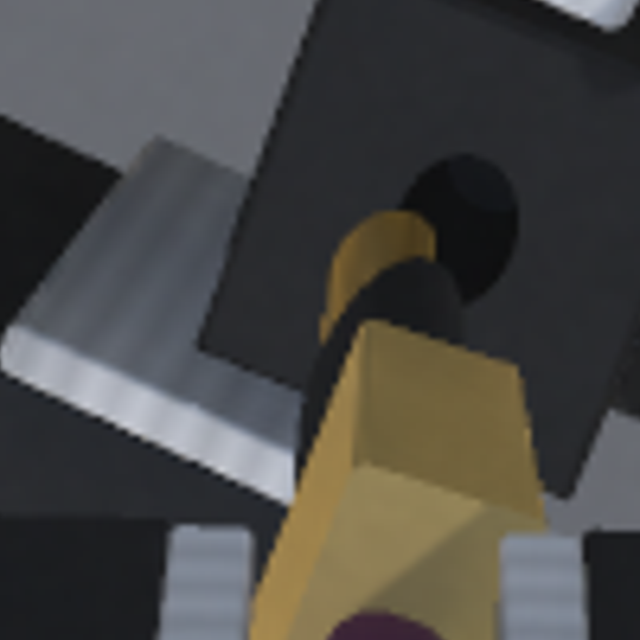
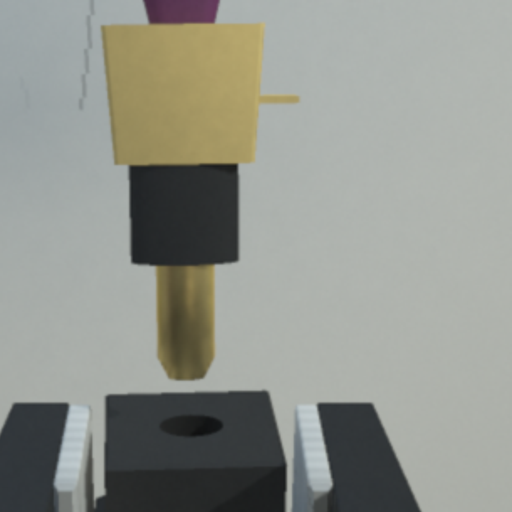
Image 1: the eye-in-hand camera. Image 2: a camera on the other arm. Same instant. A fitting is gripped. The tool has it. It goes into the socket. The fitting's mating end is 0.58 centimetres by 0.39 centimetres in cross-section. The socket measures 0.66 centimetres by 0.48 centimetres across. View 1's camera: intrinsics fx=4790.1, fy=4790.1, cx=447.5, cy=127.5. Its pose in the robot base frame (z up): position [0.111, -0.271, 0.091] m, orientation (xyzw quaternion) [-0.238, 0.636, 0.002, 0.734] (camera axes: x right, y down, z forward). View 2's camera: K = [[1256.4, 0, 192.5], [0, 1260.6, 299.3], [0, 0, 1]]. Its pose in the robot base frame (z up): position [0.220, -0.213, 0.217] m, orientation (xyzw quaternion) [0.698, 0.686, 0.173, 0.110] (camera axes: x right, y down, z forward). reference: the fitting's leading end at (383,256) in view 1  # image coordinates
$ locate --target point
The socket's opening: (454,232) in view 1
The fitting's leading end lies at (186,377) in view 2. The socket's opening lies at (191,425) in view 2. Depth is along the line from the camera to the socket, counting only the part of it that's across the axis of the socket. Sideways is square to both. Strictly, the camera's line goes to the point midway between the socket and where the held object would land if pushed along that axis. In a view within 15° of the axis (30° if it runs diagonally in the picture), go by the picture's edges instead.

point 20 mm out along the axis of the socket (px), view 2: (191,241)
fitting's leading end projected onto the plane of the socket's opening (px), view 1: (415,201)
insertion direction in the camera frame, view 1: [0.18, -0.31, 0.93]
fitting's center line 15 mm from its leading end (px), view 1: (378,431)
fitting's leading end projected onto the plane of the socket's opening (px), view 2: (186,434)
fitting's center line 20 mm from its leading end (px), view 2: (183,174)
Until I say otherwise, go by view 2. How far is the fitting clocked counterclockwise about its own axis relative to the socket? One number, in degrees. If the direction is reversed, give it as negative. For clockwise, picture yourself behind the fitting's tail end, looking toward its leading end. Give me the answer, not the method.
0
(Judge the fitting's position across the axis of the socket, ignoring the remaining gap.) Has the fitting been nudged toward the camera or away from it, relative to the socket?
Toward it
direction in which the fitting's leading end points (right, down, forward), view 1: [0.00, -0.37, 0.93]
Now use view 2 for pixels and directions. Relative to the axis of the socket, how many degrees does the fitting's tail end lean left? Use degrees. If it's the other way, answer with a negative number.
1
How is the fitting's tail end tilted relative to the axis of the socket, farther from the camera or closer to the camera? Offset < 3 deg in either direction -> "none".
farther
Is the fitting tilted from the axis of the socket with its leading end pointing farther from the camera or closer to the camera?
closer
